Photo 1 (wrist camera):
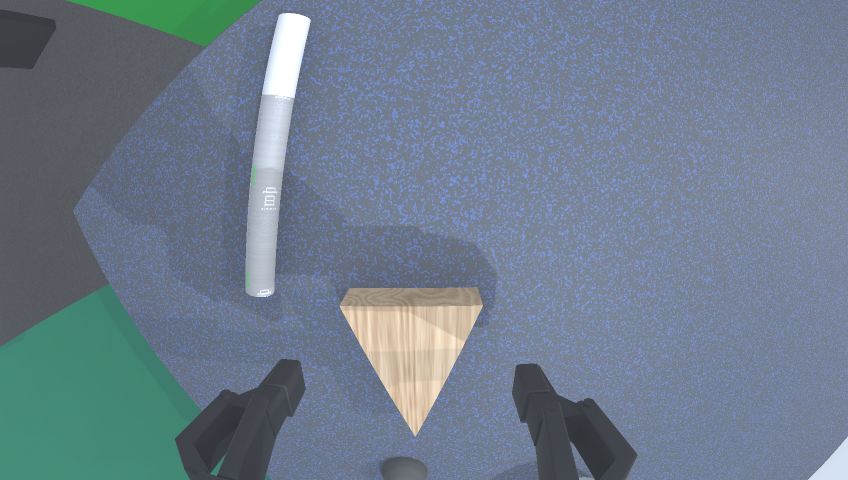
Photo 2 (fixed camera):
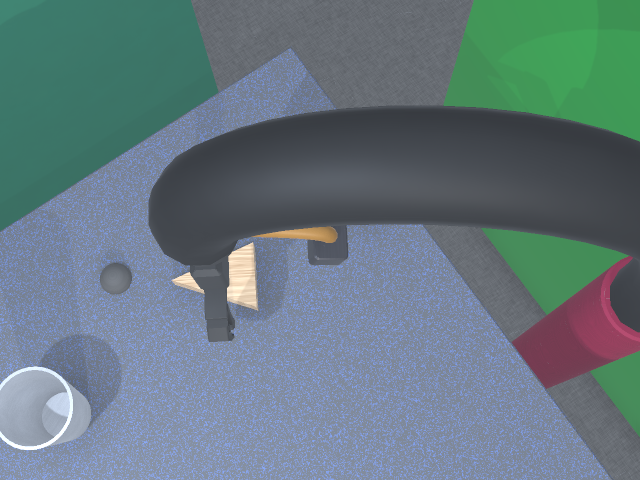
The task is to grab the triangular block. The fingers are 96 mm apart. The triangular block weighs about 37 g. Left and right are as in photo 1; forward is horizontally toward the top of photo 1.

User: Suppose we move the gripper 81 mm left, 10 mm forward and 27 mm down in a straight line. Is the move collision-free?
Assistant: No.
